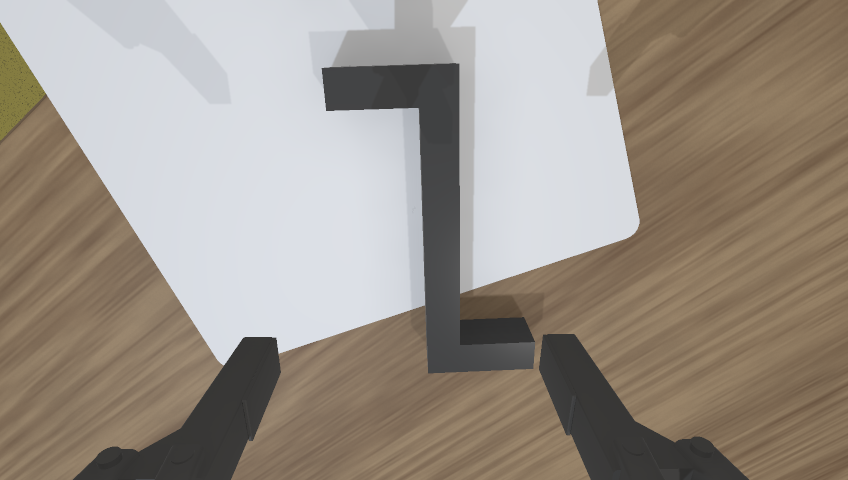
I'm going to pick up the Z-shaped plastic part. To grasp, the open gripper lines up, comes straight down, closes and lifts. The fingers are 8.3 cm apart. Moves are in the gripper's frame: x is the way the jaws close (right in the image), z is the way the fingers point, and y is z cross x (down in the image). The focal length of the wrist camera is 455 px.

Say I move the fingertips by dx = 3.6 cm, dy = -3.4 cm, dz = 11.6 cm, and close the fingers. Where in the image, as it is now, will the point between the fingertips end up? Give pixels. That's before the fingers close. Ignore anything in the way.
[478, 168]

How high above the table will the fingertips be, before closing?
1.0 cm

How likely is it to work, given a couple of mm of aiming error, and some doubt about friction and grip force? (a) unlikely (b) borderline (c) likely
c
